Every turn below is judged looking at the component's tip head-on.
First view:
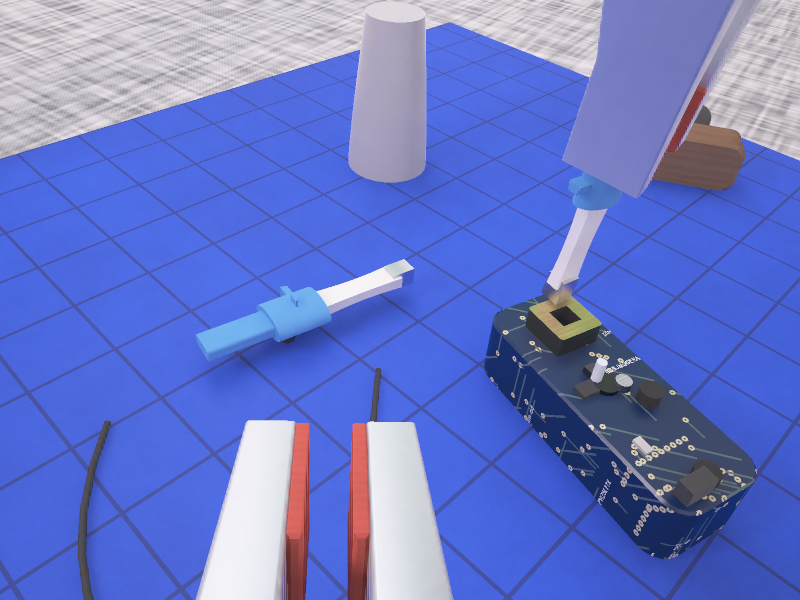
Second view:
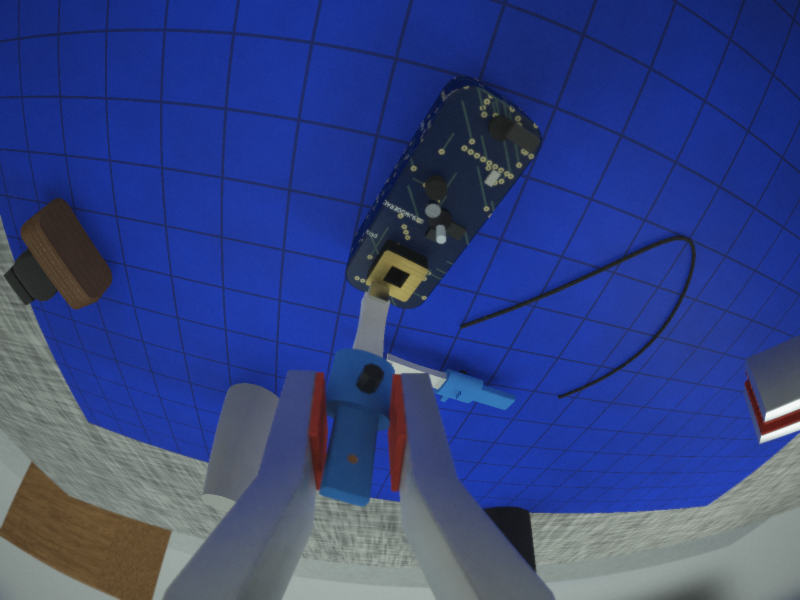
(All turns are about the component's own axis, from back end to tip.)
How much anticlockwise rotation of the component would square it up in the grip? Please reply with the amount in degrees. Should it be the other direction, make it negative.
-19
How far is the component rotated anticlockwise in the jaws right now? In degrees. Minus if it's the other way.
19
